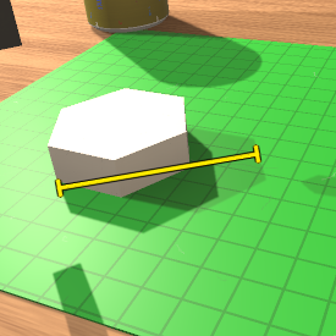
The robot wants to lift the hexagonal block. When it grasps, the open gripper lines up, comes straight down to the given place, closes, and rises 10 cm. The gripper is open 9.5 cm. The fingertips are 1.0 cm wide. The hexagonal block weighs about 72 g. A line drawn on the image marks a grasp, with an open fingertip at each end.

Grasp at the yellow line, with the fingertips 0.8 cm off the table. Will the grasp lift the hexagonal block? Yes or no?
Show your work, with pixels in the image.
Open fingertips: (59, 188) and (257, 153)
Way in: clear.
The fingers overlap it by 1.3 cm from their tips.
They only catch its edge, so the first finger pushes it aside.
Answer: No
